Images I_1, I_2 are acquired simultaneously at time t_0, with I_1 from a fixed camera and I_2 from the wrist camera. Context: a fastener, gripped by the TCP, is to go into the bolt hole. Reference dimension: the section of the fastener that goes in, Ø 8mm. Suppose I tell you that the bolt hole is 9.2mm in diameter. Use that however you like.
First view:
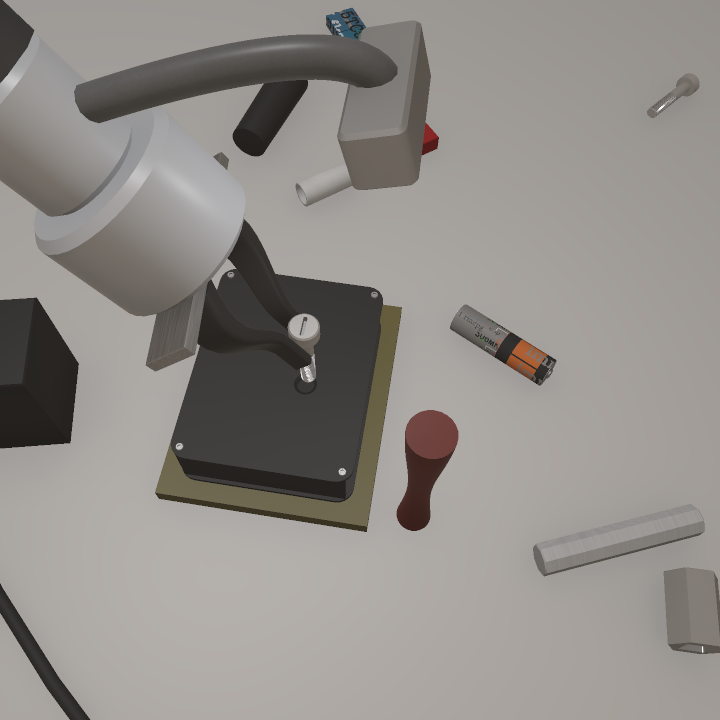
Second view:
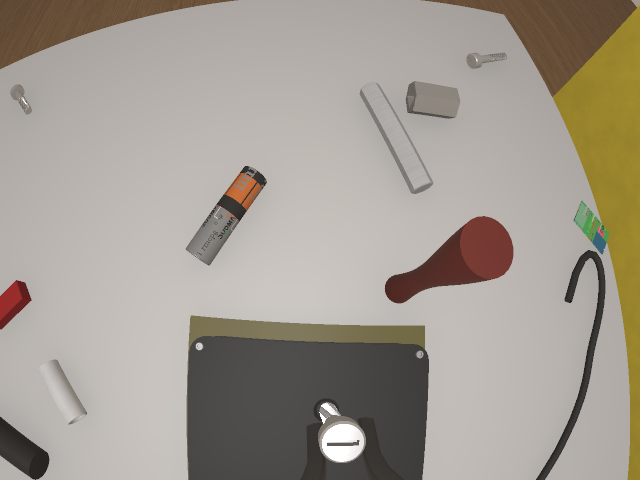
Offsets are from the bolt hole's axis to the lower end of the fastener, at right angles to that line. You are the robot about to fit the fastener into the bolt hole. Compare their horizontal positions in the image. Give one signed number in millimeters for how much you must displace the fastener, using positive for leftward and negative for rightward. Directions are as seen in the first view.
+2.1 mm
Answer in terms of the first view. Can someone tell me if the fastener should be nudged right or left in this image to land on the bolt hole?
It should be nudged left.
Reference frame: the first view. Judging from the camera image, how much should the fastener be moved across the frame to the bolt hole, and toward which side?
2.1 mm toward the left
